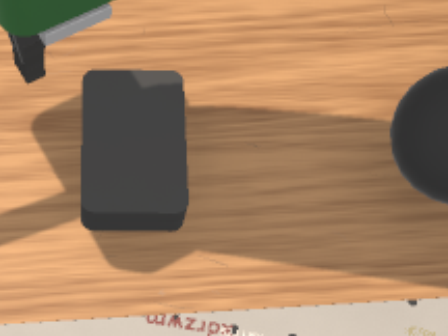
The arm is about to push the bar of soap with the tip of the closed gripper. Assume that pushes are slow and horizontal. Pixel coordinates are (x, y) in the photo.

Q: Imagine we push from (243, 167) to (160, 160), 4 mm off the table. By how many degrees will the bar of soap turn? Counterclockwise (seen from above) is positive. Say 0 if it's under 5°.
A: 0
